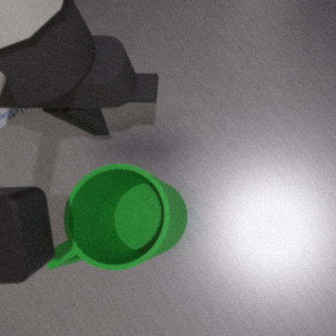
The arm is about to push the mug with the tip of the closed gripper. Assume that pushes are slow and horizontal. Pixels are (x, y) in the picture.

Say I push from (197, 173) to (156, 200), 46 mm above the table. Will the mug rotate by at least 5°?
No.
